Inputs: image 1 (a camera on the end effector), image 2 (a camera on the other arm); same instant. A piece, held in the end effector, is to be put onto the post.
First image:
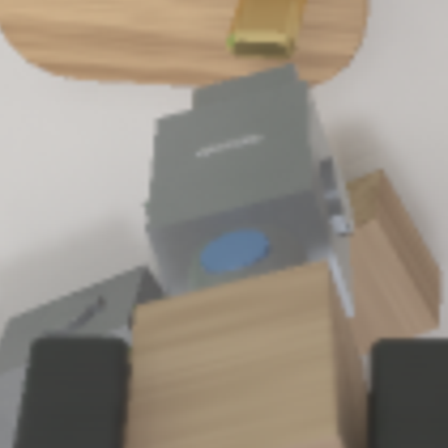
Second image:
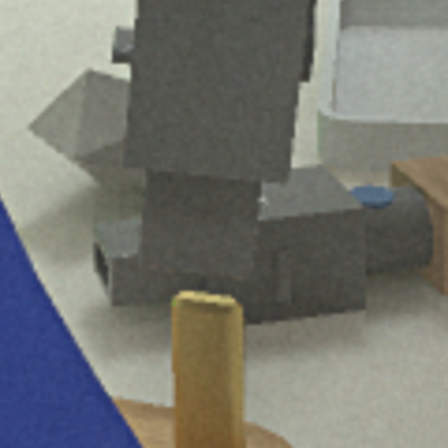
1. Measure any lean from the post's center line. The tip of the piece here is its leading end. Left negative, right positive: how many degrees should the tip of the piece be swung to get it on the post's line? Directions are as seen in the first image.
7°
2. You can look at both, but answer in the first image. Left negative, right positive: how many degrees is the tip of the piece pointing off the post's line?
-7°
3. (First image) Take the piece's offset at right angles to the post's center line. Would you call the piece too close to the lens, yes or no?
No
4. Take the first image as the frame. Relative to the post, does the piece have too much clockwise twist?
No.
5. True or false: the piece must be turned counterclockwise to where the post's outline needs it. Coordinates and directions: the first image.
False
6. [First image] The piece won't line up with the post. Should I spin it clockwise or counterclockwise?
Spin it 17° clockwise.
